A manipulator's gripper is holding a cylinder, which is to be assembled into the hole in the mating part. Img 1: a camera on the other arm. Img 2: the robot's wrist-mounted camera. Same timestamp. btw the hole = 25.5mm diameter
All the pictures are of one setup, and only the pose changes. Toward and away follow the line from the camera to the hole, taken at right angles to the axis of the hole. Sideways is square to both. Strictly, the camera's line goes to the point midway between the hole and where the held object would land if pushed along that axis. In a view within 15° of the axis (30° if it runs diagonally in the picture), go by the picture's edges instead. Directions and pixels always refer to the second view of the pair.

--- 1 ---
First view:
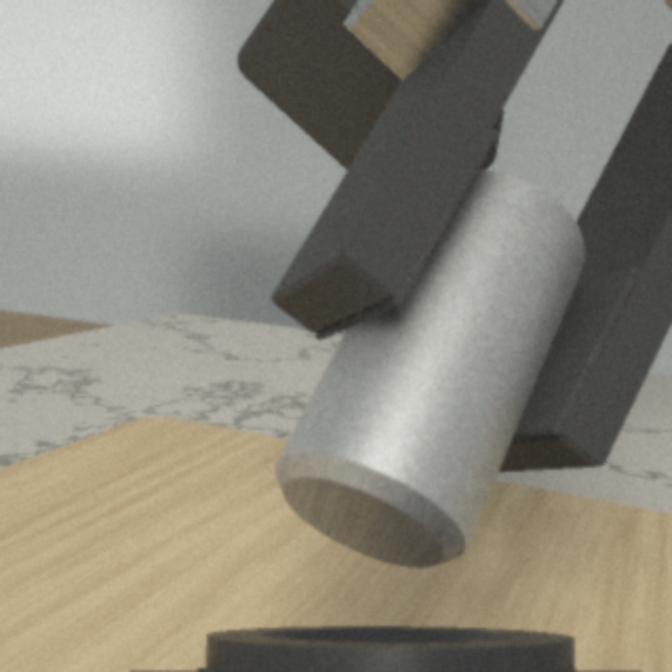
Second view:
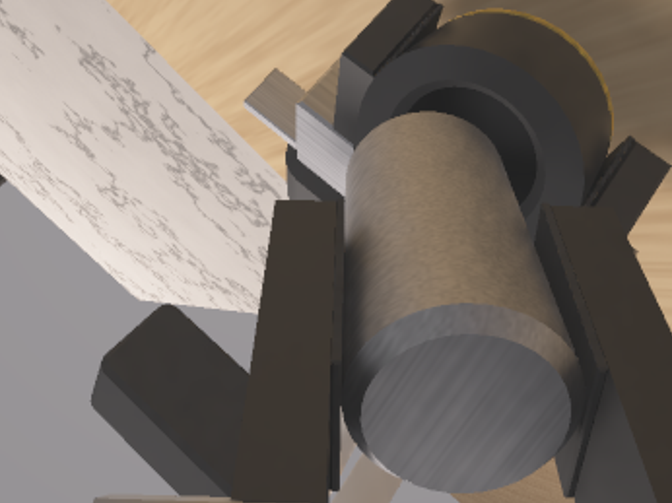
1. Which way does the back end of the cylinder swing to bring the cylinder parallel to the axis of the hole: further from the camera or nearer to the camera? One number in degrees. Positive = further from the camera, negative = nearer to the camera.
+17

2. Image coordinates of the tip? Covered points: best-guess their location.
[423, 177]

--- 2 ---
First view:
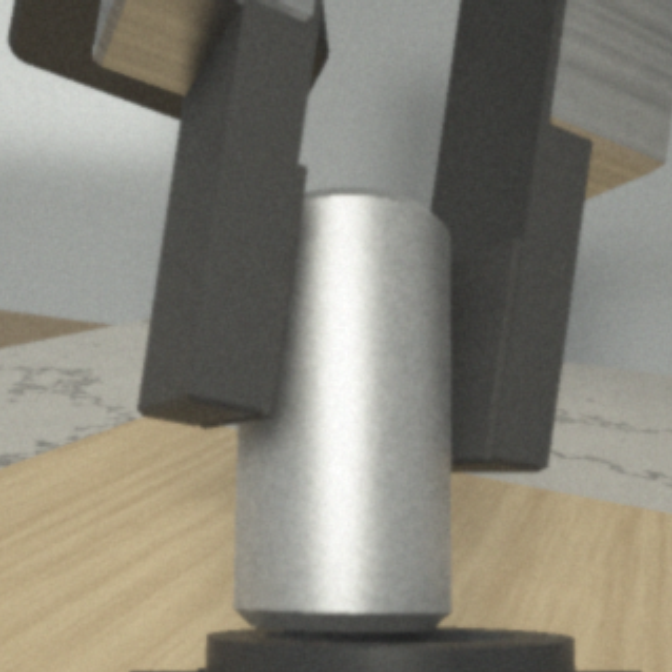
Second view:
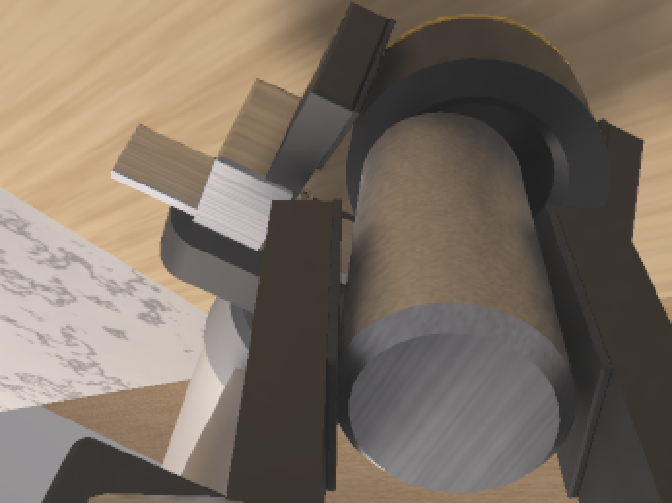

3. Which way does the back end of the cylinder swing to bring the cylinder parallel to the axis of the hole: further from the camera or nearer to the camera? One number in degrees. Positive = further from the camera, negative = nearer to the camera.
0

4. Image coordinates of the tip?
[440, 177]
